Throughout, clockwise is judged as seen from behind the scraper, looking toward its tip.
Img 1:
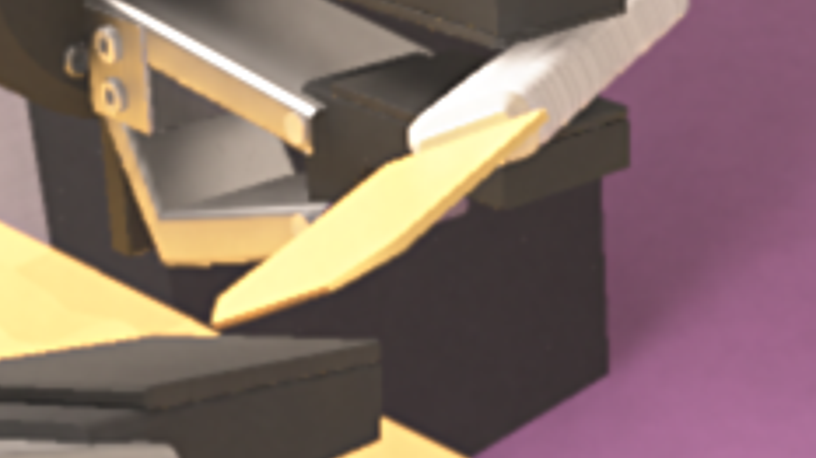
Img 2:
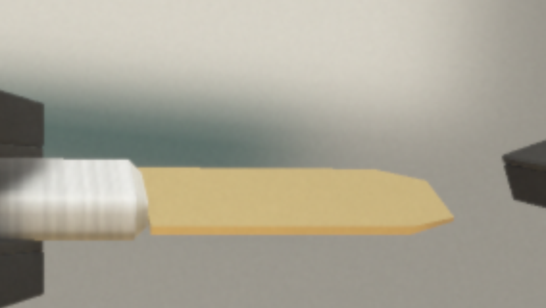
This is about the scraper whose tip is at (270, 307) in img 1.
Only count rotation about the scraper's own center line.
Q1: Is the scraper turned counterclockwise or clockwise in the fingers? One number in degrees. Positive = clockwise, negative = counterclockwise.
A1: 24
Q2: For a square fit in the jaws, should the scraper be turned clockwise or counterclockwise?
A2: Counterclockwise
